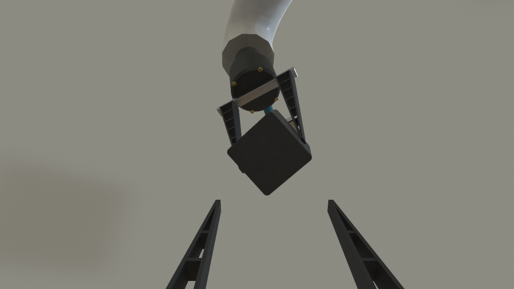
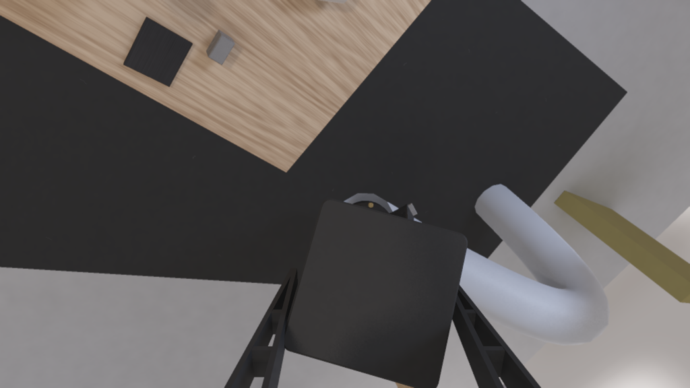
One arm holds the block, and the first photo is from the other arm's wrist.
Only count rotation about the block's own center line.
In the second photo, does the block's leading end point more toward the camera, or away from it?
Away

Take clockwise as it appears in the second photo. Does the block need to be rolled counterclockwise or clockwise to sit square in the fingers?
Counterclockwise
